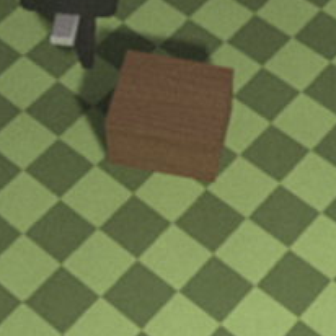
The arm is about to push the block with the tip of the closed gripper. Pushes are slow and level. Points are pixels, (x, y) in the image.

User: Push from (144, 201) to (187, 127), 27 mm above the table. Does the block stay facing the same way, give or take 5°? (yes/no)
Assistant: no
